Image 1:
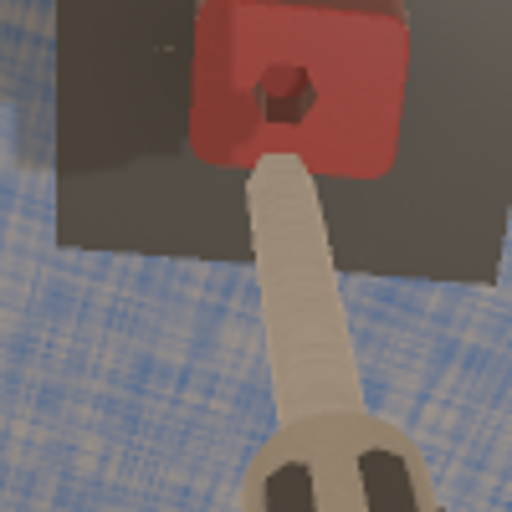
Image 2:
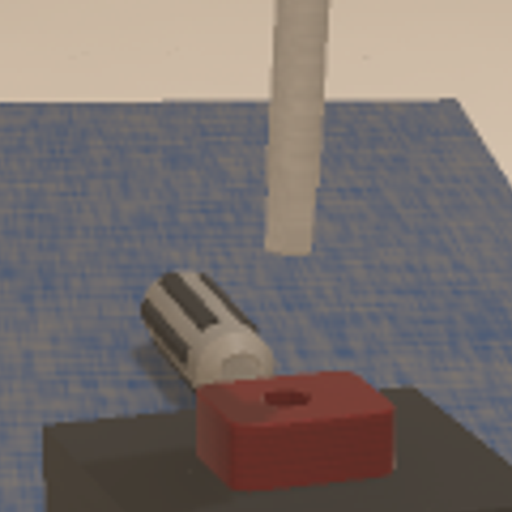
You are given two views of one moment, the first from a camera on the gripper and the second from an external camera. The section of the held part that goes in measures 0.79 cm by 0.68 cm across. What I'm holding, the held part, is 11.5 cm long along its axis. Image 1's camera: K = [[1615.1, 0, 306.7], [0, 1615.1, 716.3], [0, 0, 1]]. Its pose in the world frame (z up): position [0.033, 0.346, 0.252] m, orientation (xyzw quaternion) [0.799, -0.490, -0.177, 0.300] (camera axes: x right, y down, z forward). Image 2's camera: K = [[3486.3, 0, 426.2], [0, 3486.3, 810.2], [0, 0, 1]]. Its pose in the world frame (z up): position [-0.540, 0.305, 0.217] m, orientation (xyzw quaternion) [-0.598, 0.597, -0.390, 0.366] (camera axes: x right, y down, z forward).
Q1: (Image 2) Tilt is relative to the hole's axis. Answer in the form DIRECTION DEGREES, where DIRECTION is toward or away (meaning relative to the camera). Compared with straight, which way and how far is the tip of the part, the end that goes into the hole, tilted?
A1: toward 4
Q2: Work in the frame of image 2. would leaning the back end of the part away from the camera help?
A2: no
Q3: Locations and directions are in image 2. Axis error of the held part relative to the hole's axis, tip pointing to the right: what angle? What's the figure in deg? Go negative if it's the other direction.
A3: -3
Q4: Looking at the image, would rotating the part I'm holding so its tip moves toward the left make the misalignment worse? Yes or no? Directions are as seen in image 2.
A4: Yes
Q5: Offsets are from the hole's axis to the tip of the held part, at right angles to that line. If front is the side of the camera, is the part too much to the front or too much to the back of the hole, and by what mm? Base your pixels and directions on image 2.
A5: Too much to the front, 1.7 mm.
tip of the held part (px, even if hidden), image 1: (279, 182)
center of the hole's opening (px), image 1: (284, 94)
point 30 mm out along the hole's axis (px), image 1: (285, 190)
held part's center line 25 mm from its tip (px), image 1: (295, 270)
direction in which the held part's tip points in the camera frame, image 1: [-0.08, -0.62, 0.78]
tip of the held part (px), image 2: (288, 251)
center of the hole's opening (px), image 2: (285, 398)
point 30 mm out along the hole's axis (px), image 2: (288, 206)
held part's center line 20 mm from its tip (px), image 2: (296, 116)
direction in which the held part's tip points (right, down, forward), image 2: [-0.07, 0.93, 0.37]
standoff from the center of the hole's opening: 23.6 mm
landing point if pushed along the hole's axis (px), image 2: (286, 402)
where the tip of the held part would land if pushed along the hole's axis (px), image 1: (279, 107)
